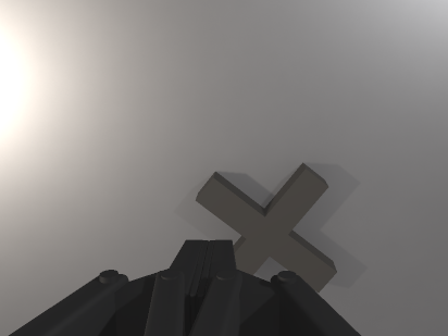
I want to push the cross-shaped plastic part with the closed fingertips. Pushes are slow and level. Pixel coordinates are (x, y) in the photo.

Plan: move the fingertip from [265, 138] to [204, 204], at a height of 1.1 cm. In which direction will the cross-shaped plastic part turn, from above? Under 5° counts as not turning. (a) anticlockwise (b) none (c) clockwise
a
